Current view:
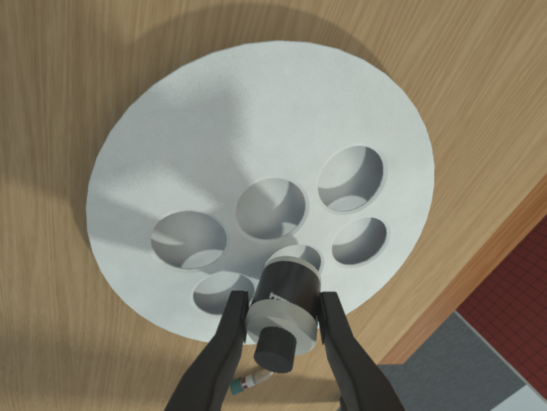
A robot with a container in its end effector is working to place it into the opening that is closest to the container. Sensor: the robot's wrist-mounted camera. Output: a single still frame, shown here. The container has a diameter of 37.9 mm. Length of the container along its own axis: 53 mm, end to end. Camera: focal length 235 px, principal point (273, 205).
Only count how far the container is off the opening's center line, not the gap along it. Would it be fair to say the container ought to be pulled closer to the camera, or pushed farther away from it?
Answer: pushed
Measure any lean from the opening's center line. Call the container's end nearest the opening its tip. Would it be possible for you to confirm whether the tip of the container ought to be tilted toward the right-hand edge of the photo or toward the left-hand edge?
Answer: It ought to be tilted toward the left-hand edge.
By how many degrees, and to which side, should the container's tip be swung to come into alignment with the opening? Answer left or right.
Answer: 25 degrees, left
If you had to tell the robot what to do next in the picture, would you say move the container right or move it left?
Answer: I'd say move it right.
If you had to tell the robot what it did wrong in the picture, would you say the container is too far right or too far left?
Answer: I'd say it's too far left.
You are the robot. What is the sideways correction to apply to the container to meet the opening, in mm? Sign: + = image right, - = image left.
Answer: +2 mm
